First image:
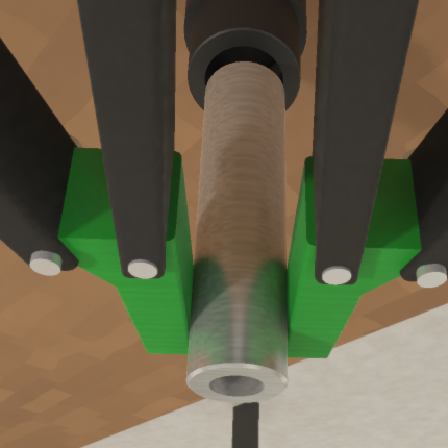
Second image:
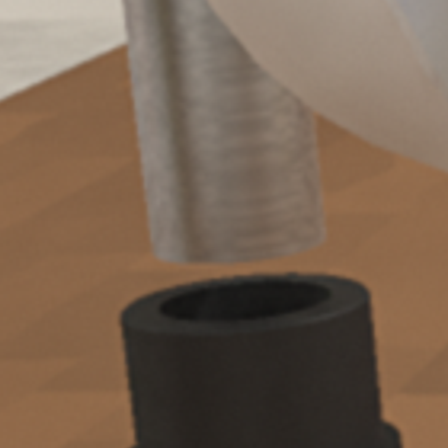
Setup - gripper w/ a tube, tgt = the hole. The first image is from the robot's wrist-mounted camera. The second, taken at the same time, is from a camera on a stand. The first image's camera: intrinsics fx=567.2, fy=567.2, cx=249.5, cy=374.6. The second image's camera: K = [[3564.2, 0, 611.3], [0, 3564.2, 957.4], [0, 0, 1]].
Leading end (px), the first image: (245, 97)
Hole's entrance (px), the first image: (244, 82)
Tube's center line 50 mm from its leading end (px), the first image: (240, 263)
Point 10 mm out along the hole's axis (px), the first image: (243, 110)
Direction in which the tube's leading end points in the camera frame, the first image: [0.02, -0.92, 0.39]
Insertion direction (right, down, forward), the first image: [0.02, -0.92, 0.39]
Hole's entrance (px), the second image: (245, 300)
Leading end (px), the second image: (239, 244)
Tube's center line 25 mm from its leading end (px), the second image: (215, 25)
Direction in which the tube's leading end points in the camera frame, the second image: [0.07, 0.92, 0.39]
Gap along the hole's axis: 6.9 mm
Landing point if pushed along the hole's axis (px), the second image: (246, 303)
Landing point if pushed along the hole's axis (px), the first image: (245, 77)
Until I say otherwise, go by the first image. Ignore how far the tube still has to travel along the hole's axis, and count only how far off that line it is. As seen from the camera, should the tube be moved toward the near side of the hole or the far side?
far
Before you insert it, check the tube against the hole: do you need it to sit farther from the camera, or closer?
Farther
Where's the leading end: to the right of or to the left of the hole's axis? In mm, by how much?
Right, 0.4 mm
